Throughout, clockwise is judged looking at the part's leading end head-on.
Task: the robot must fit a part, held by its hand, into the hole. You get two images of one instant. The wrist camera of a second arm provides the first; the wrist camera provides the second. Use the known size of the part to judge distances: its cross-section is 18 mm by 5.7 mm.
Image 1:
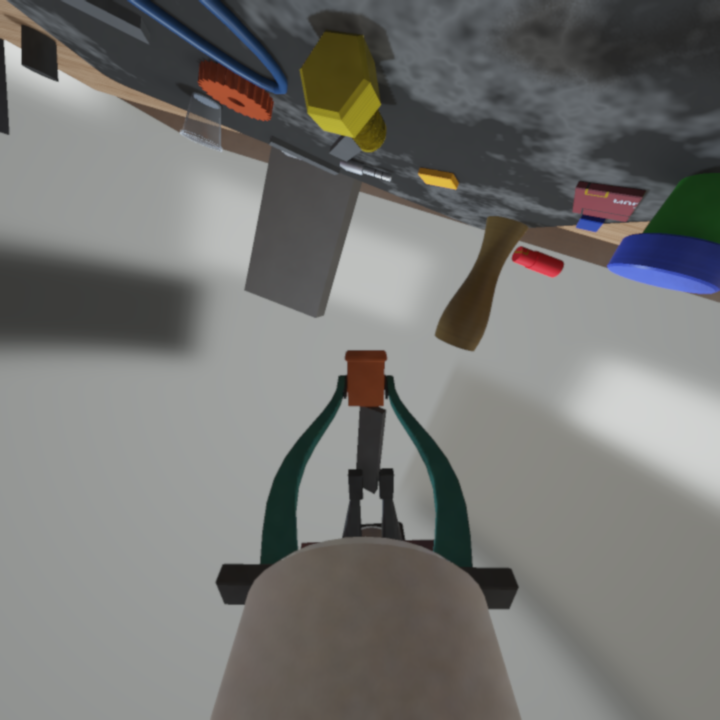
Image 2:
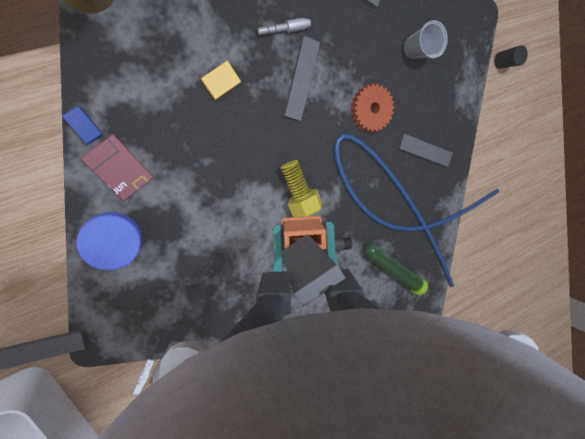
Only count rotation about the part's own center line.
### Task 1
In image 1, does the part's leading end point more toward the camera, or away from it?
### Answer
Toward
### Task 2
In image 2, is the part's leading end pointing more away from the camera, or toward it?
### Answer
Away
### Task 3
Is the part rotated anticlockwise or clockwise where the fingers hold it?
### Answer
Clockwise
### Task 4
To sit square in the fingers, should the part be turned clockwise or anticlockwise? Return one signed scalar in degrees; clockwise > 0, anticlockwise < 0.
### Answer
-31.4
